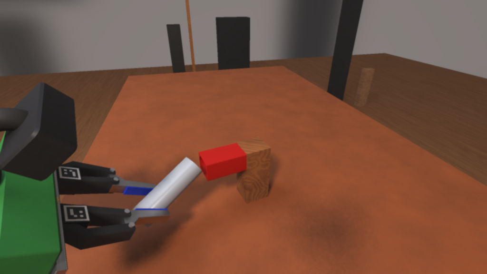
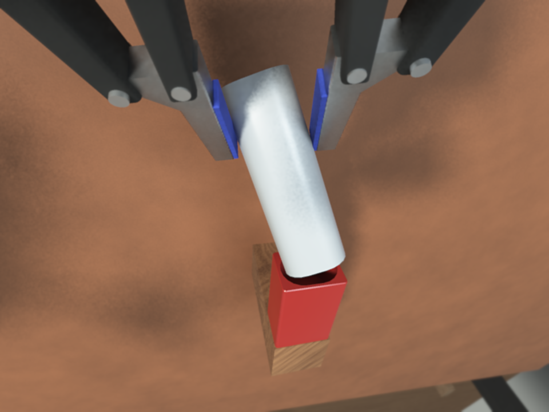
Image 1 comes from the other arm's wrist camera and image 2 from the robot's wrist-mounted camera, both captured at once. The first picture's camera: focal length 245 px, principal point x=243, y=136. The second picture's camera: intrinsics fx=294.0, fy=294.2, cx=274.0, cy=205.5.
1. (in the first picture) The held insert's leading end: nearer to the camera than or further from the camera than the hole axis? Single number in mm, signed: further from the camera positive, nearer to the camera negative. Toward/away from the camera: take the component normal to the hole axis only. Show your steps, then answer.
The first picture: tip at x=193, y=164, hole at x=203, y=166
The second picture: tip at x=314, y=261, hole at x=308, y=266
Let g be the gap along the axis, d the offset away from the first picture's camera, and s the offset downward in the first picture
s ≈ -4.4 mm
In the first picture it looks 9.2 mm out along the axis: 0.98 g + 0.19 d = 9.2
In the second picture it looks 2.6 mm out along the axis: 0.67 g + 0.66 d + 0.35 s = 2.6
Solving: g = 10.2 mm, d = -4.1 mm
Final answer: -4.1

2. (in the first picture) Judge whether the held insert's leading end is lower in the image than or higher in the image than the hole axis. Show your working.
Tip at x=193, y=164, hole at x=203, y=166
Gap along the axis ≈ 10.1 mm
Pushed straight in, it lands at x=202, y=162
Its miss has a component of 3.9 px toward the top of the picture
Scale that way ≈ 0.88 px/mm
Offset = 3.9 / 0.88 = 4.4 mm
Final answer: Higher

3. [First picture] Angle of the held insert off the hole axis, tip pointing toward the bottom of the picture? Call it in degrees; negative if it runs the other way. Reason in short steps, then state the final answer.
Tip at x=193, y=164
50 mm back along its center line: x=159, y=199
If it were straight, that would be at x=146, y=176
The difference has a component of 24.9 px toward the bottom of the picture
At about 0.97 px/mm, that's 24.9 / 0.97 = 25.7 mm
Its tail end leans asin(25.7 / 50) = 31° that way, so its tip points toward the top of the picture
Final answer: -31

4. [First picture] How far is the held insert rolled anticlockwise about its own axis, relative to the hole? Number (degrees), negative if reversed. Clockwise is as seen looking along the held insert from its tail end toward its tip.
-10
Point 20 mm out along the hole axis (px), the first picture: x=185, y=170
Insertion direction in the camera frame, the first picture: [0.90, -0.21, 0.37]
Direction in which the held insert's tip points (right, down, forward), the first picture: [0.64, -0.68, 0.35]
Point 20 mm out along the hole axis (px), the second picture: x=315, y=235
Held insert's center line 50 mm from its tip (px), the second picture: x=276, y=148
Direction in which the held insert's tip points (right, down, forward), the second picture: [0.32, 0.91, 0.26]
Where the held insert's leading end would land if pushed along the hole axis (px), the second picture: x=311, y=277
